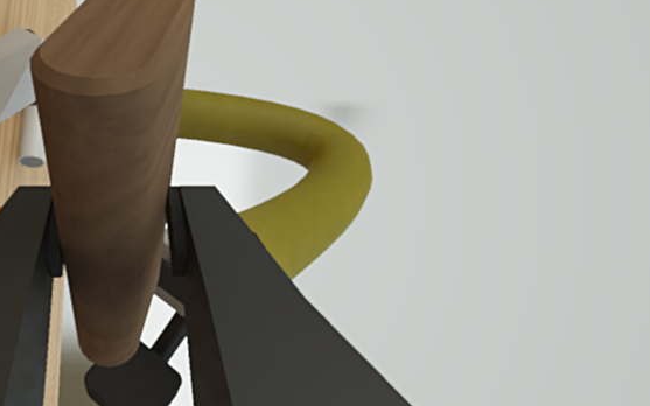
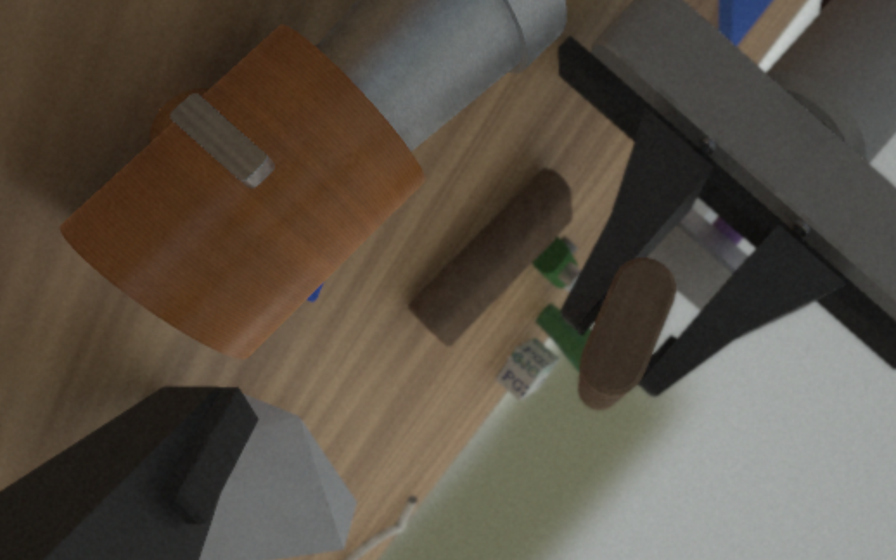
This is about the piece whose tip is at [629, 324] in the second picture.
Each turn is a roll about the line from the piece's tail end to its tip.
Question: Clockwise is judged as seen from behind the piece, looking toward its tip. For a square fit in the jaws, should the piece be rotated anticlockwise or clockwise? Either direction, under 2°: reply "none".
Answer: Anticlockwise
